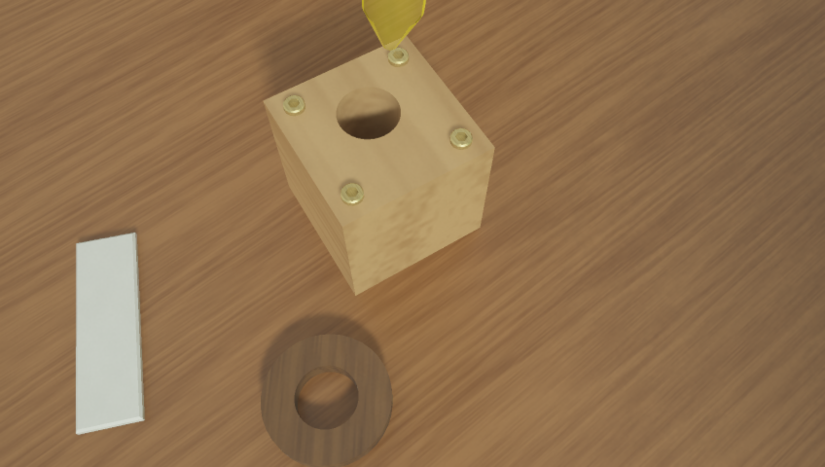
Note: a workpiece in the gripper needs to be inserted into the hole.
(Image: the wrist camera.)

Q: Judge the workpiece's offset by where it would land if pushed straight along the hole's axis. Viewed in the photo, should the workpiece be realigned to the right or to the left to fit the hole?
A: Left
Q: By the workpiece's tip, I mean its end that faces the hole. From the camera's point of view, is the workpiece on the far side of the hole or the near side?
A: The near side
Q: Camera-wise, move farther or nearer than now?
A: Farther
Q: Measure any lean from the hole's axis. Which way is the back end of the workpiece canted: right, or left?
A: It's canted right.
